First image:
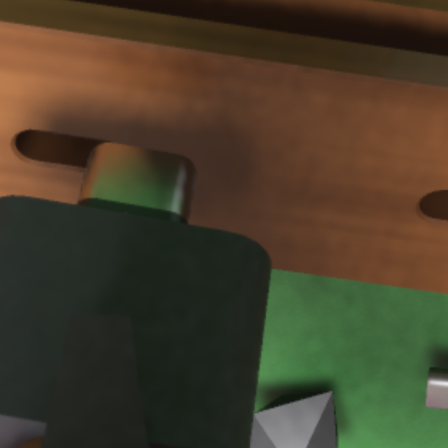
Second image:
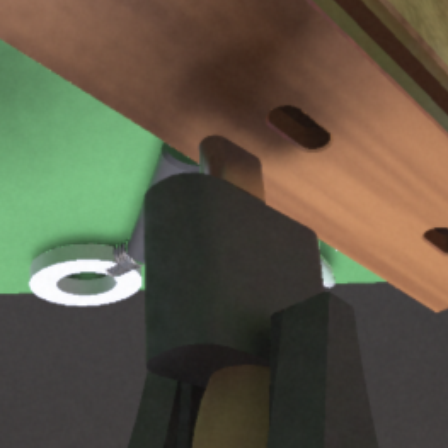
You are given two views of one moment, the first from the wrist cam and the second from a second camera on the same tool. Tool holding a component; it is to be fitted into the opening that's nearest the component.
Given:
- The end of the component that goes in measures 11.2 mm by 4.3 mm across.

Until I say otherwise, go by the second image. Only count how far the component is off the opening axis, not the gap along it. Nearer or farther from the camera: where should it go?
farther

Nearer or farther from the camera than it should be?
nearer

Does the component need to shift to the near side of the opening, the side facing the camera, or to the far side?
far

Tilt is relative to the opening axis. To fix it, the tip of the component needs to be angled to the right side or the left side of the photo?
It needs to be angled to the right side.

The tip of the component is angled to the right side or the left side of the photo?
It is angled to the left side.

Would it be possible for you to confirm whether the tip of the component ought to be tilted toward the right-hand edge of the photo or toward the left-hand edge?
It ought to be tilted toward the right-hand edge.

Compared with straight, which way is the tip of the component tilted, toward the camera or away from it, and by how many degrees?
Toward the camera, 2°

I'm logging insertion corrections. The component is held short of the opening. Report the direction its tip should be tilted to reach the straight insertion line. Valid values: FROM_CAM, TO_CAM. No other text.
FROM_CAM

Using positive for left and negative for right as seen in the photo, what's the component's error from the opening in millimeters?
+10.4 mm

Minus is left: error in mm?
-10.4 mm

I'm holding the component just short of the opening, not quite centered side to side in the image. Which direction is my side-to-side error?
Leftward.
